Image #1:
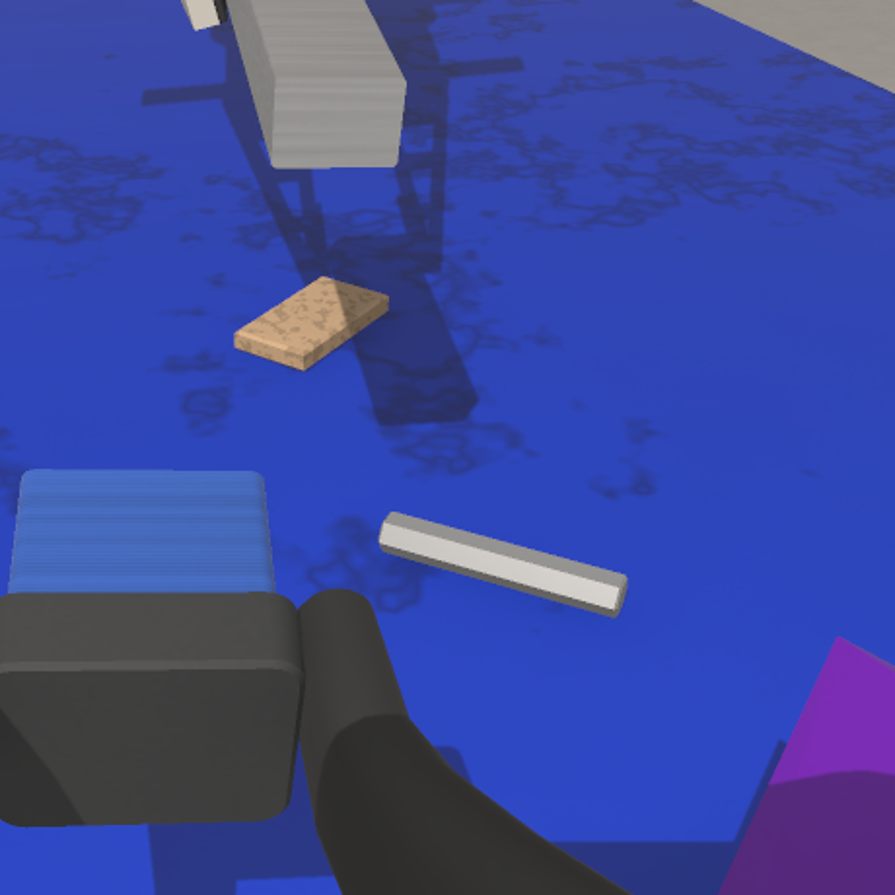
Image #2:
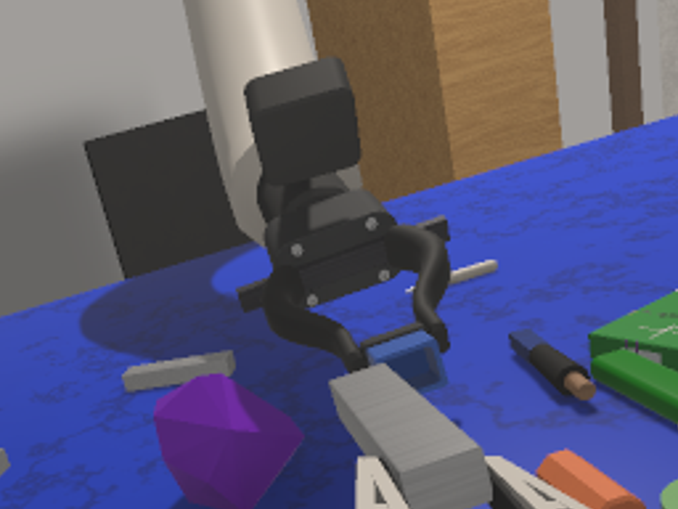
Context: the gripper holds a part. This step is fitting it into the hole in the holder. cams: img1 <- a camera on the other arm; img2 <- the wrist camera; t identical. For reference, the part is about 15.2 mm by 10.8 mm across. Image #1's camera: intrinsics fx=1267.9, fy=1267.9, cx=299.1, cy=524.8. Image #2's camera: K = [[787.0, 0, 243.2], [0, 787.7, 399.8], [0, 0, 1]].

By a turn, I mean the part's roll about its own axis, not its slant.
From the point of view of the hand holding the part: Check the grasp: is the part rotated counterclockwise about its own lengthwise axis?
yes
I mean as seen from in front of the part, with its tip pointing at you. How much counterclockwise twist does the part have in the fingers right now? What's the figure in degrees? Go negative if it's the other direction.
-17
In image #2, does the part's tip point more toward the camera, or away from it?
away
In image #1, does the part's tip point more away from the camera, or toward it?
toward
